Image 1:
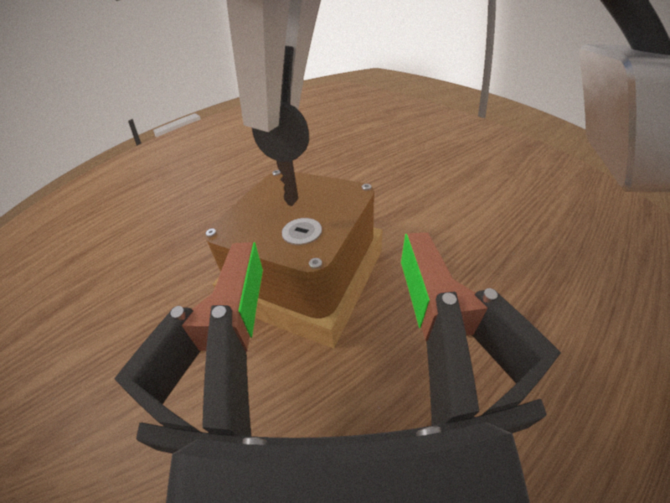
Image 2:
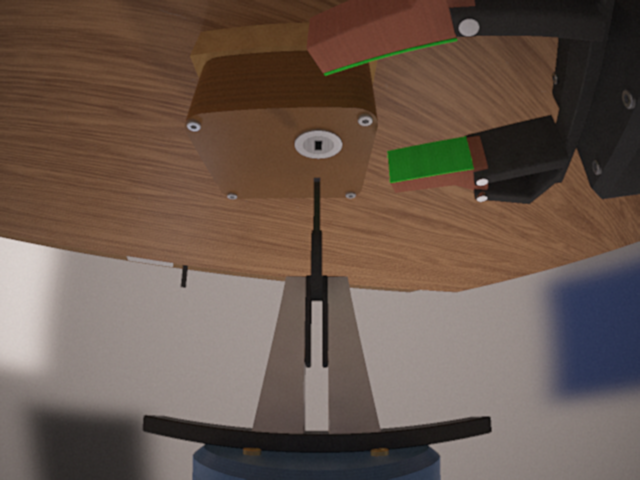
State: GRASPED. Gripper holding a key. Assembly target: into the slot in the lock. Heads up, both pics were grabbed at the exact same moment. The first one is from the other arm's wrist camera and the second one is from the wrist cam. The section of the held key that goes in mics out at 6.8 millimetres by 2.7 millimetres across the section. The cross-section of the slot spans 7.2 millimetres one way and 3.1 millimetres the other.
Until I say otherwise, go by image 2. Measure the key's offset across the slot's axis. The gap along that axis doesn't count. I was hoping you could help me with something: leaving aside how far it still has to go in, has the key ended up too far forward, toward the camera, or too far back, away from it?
back
